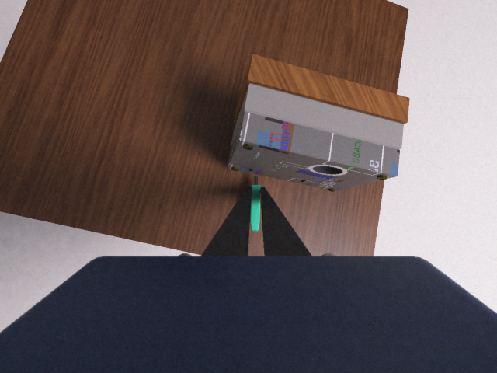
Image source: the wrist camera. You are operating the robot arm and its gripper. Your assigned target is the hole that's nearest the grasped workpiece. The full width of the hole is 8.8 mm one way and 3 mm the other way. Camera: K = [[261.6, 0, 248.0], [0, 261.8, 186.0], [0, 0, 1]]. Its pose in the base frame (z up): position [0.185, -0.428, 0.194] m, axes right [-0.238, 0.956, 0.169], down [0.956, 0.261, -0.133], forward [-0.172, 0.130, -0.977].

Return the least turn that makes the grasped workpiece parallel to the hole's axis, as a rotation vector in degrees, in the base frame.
[0, 6, -8]
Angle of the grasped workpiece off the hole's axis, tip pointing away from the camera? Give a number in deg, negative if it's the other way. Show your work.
If it were straight, the grasped workpiece would be seen about 78° from end-on
It's seen about 74° from end-on
Its back end leans 78 - 74 = 4° toward the camera, so its tip points away from the camera
Answer: 4
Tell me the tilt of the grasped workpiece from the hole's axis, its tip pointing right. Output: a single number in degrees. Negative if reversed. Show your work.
Tip at (256, 177)
30 mm back along its center line: (255, 218)
If it were straight, that would be at (248, 217)
The difference has a component of 6.1 px right
At about 1.41 px/mm, that's 6.1 / 1.41 = 4.3 mm
Its back end leans asin(4.3 / 30) = 8° that way, so its tip points left
Answer: -8
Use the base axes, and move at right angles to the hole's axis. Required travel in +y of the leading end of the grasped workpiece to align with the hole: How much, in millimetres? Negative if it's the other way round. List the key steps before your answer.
Move right ≈ -5.1 mm, along [-0.06, 0.99, 0.15]
Move away from the camera ≈ -5.6 mm, along [-0.01, 0.15, -0.99]
y: -5.1 × 0.99 + -5.6 × 0.15 = -5.9 mm
Answer: -5.9
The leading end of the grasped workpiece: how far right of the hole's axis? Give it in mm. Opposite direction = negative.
5.1
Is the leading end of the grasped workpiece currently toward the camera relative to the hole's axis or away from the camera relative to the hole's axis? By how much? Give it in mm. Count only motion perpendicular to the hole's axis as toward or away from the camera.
Can't tell exactly from this view: somewhere between 3.0 mm away and 17.0 mm away. A closer look or another angle would help.
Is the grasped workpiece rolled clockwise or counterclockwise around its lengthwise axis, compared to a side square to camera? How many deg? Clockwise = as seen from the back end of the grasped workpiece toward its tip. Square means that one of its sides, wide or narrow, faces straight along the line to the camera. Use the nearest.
Hard to tell from this view: probably between 12° clockwise and 30° counterclockwise. A closer look or another angle would help.
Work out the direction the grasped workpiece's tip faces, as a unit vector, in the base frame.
[-0.98, -0.19, -0.10]
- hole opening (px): (250, 169)
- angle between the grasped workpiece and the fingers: 64°
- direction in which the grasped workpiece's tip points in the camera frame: [0.03, -0.97, 0.24]
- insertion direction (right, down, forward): [0.18, -0.97, 0.16]
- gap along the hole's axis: 3.7 mm
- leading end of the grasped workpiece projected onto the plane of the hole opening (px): (257, 172)
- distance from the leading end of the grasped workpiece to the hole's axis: 7.6 mm
